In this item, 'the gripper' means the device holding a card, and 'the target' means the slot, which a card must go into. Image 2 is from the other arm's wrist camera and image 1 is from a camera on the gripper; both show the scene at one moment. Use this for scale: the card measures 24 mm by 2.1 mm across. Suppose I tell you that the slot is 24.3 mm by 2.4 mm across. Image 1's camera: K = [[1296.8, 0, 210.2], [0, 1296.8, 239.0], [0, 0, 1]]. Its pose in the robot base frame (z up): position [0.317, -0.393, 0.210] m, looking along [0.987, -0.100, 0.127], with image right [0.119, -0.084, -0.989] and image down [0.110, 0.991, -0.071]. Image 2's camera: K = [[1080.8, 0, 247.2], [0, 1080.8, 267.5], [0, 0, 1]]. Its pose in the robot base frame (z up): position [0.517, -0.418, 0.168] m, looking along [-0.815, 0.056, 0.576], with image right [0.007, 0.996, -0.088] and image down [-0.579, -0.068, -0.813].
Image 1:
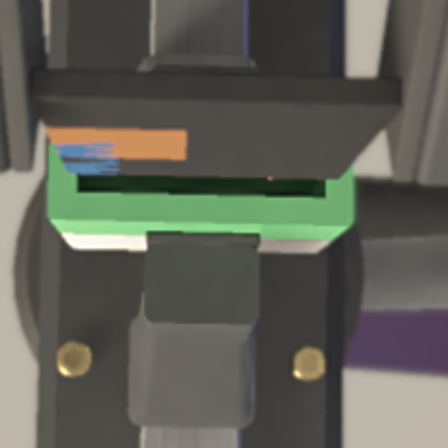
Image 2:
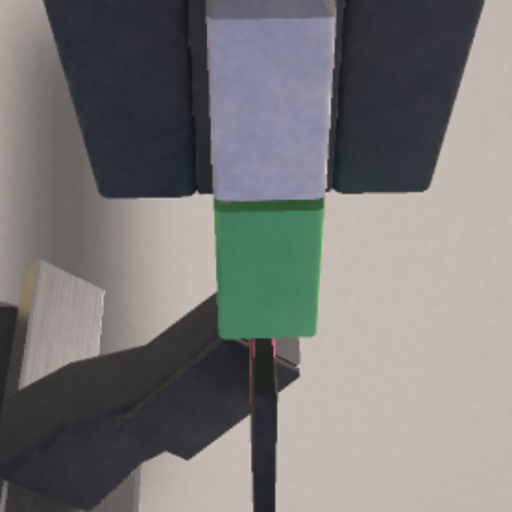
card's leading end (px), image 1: (204,165)
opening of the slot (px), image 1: (201,182)
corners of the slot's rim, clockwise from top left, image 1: (76,167), (326,173), (325,198), (76,192)
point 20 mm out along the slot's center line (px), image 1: (207,148)
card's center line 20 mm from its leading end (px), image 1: (211,122)
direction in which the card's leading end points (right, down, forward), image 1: [-0.03, 0.10, 0.99]
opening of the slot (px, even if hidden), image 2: (262,210)
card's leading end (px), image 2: (261,295)
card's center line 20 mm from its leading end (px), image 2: (261,418)
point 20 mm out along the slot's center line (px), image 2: (261,353)
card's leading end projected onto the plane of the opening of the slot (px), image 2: (262,210)
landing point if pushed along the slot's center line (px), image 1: (201,182)
